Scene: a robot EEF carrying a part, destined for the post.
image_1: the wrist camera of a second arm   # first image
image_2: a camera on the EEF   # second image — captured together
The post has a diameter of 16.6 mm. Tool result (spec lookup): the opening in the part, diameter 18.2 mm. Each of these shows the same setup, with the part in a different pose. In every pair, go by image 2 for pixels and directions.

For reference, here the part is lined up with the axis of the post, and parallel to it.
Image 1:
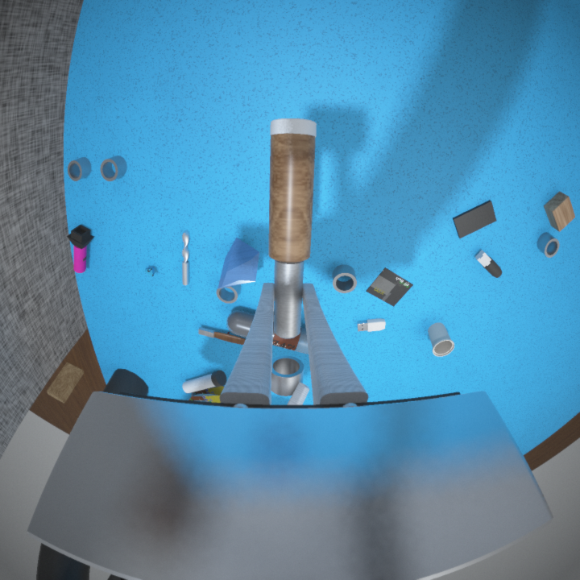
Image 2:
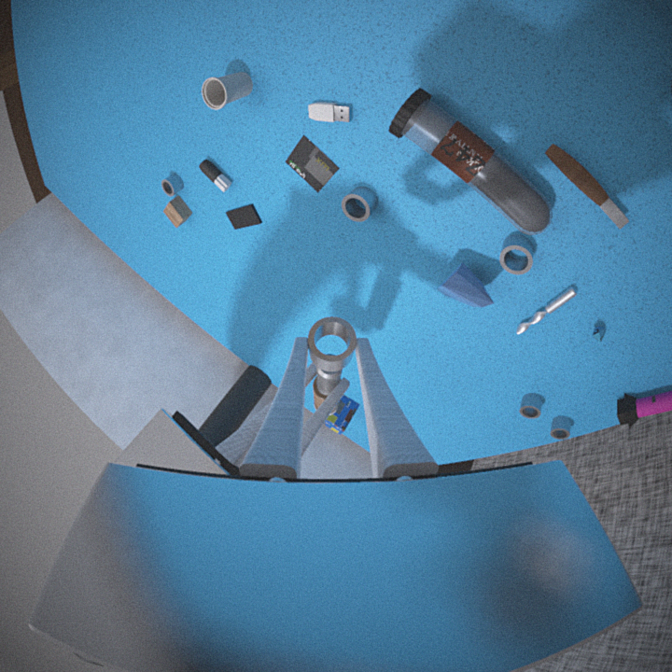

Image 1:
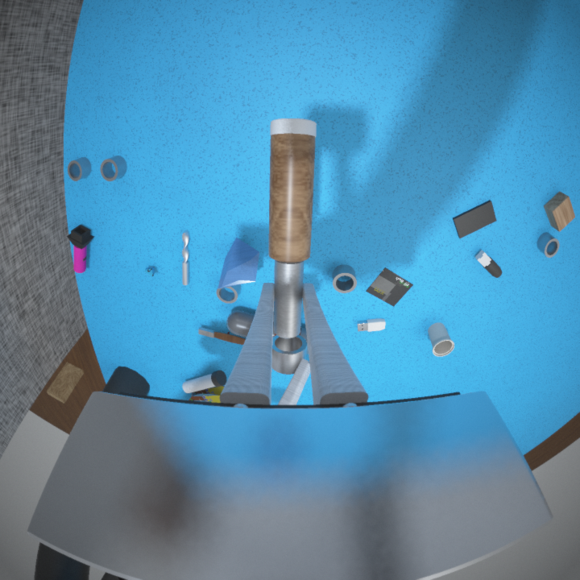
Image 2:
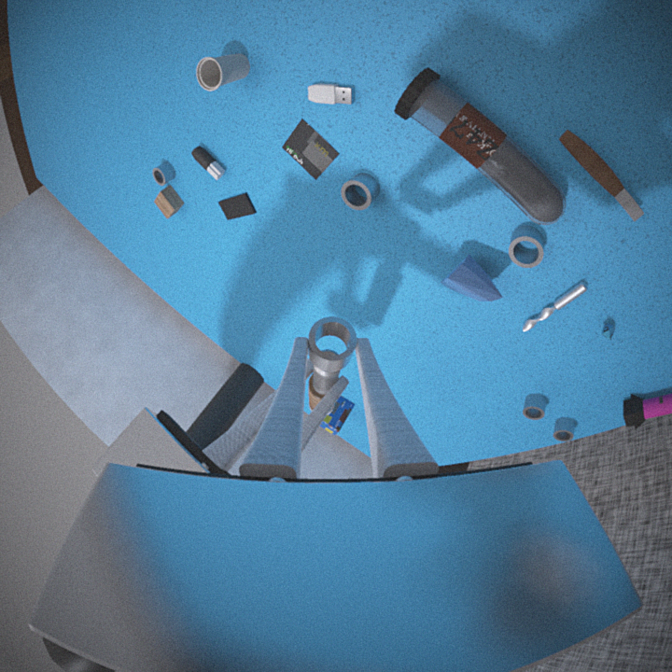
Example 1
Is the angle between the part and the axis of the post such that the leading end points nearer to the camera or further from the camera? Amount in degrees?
2° nearer

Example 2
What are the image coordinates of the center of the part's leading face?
[330, 350]

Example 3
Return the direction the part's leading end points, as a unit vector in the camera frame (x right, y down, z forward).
[-0.09, 0.42, 0.90]

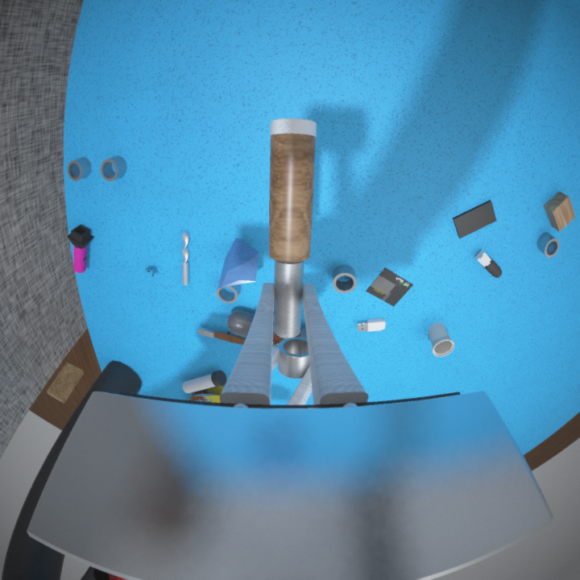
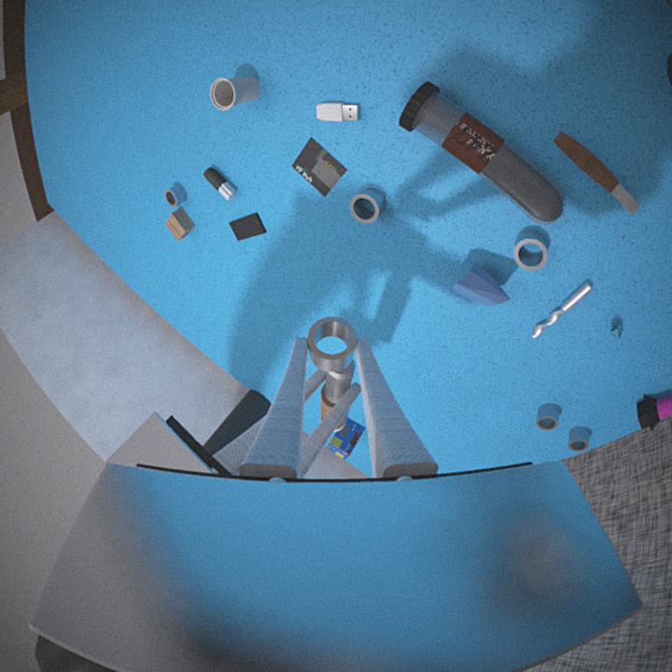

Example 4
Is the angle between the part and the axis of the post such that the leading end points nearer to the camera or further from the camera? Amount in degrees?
2° further

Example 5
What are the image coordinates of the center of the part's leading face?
[331, 351]

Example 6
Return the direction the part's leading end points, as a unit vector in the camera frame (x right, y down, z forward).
[-0.03, 0.46, 0.89]
